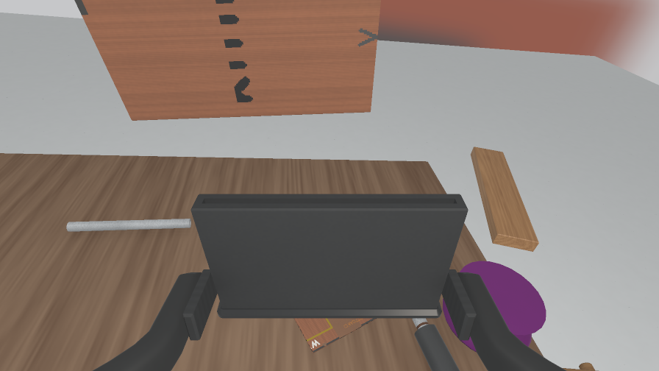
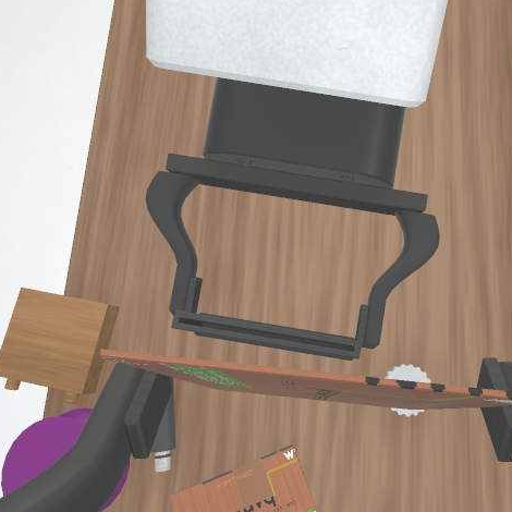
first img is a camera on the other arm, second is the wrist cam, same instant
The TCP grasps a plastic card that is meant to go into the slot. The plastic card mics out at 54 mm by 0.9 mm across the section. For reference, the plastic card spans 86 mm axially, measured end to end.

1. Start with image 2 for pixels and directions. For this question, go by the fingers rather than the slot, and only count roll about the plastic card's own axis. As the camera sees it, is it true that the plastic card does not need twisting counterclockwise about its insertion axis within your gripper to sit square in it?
No
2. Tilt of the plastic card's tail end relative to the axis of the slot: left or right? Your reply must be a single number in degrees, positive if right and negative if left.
1
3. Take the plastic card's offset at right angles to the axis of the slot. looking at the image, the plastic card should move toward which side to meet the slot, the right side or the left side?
the left side
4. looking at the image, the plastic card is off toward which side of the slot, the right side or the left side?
the right side
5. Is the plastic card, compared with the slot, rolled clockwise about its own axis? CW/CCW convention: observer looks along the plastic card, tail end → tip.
No
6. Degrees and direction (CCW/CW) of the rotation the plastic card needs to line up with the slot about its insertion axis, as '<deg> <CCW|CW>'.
3 CW
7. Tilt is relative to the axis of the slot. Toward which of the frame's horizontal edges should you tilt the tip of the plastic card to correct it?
Toward the top edge
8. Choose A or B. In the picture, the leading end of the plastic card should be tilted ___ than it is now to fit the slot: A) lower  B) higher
B
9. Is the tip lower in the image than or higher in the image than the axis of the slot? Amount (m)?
Lower, 0.018 m
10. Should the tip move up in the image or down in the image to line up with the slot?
Up
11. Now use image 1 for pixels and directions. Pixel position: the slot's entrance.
(329, 201)
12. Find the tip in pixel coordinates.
(253, 115)
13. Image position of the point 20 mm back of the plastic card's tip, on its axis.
(236, 24)
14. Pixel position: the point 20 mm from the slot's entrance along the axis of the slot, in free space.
(329, 115)
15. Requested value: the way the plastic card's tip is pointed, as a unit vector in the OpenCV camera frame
[0.00, 0.72, 0.69]
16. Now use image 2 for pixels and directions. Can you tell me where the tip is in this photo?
(314, 398)
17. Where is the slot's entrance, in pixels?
(266, 334)
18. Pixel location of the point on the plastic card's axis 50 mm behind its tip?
(321, 390)
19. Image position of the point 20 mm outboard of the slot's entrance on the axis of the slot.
(259, 332)
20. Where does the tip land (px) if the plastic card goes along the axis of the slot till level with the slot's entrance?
(314, 393)
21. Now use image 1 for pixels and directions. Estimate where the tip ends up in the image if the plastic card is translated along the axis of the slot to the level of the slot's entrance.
(260, 163)
